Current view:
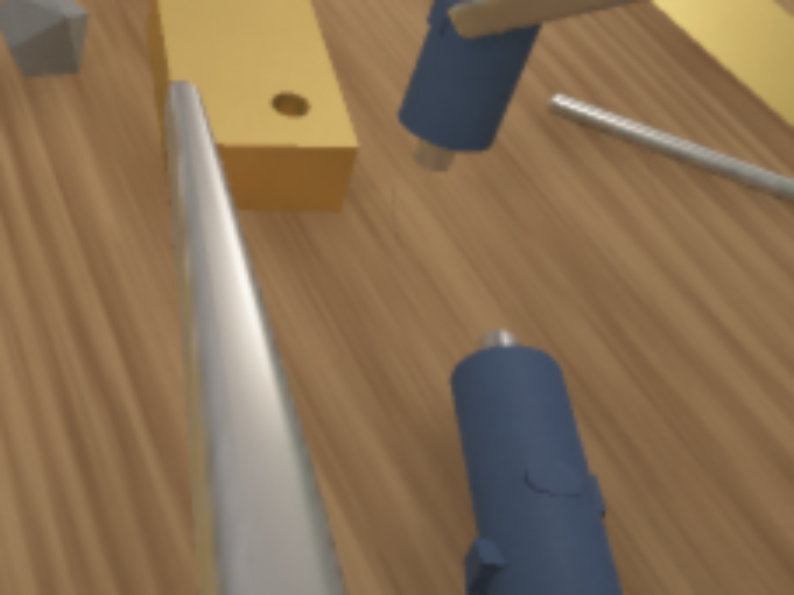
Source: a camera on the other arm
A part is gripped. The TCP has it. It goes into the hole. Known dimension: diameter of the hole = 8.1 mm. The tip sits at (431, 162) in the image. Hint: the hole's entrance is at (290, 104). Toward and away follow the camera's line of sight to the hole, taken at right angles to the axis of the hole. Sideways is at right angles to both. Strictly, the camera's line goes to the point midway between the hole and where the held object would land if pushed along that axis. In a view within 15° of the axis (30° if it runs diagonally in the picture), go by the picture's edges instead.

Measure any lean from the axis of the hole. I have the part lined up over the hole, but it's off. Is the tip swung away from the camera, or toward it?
Toward the camera.
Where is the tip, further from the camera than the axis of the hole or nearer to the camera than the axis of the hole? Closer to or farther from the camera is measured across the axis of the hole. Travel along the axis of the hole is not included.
Nearer
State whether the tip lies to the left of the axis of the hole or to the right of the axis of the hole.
Right
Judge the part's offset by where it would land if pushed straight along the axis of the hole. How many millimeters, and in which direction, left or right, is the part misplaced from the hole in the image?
29.2 mm, right
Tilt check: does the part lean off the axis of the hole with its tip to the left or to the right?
Left
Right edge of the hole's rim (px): (310, 109)
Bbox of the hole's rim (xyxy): [271, 92, 310, 117]
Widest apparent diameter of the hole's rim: 40 px
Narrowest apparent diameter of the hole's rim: 23 px
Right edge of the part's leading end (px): (449, 168)
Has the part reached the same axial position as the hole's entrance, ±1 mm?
Yes
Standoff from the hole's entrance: 0.9 mm
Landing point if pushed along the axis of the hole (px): (429, 166)
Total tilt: 12.2 degrees
